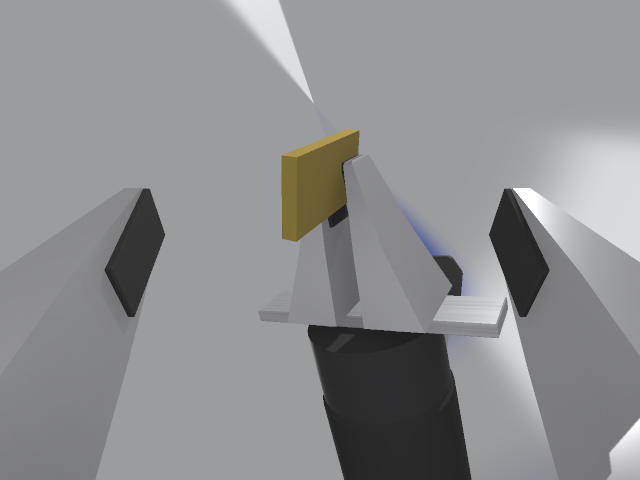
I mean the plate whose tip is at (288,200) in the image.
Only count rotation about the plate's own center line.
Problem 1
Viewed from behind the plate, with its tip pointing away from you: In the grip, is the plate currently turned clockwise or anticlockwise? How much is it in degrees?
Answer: Anticlockwise, 16°

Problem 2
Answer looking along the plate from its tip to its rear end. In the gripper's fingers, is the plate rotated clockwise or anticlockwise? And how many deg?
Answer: Clockwise, 16°

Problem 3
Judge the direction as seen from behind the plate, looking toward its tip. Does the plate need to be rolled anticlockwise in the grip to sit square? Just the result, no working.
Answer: No

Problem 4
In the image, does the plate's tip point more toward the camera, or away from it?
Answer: Toward

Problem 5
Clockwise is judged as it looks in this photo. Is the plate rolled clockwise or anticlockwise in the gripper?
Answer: Clockwise
